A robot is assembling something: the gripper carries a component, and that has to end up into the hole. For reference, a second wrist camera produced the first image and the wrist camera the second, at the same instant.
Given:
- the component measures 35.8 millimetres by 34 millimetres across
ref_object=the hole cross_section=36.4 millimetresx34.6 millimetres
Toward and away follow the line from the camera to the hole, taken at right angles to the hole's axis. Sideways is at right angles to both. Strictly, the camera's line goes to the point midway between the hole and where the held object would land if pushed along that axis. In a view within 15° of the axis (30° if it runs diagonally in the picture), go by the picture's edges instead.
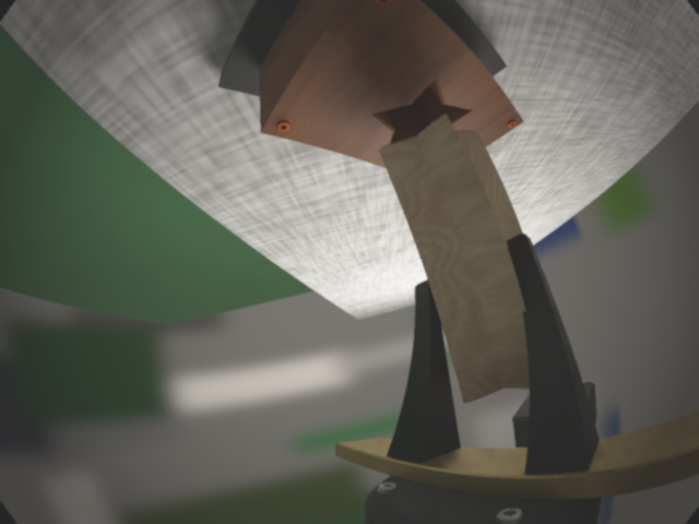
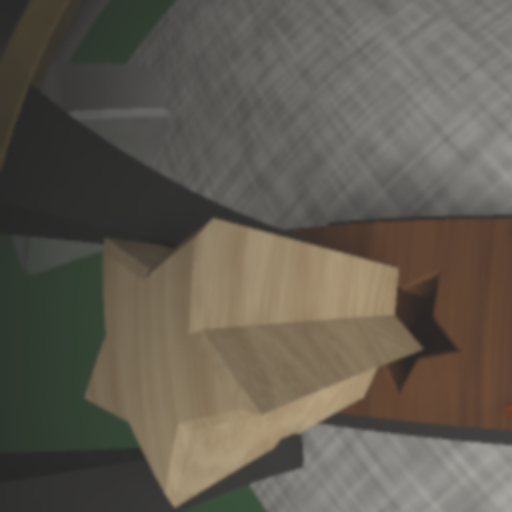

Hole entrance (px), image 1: (422, 123)
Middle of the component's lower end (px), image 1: (425, 145)
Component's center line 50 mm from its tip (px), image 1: (483, 292)
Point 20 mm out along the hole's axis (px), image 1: (444, 164)
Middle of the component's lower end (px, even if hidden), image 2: (362, 326)
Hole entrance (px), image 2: (399, 326)
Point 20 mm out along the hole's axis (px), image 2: (364, 322)
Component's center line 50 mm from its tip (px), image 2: (262, 340)
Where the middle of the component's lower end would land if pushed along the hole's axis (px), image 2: (384, 329)
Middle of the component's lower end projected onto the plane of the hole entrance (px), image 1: (411, 119)
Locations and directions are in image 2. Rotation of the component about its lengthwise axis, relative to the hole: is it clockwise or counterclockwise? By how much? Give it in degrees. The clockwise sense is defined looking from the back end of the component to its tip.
Counterclockwise, 2°
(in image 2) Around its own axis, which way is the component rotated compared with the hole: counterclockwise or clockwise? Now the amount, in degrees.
Counterclockwise, 2°
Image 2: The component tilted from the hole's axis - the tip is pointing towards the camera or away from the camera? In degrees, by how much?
Away, 11°
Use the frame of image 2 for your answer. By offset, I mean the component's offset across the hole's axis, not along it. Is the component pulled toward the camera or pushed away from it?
pushed
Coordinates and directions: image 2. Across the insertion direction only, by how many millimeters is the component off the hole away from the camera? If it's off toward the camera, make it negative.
+5 mm
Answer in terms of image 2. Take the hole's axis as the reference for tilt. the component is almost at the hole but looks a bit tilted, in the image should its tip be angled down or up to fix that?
its tip should be angled down.
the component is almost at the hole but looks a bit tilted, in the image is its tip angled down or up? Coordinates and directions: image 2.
its tip is angled up.
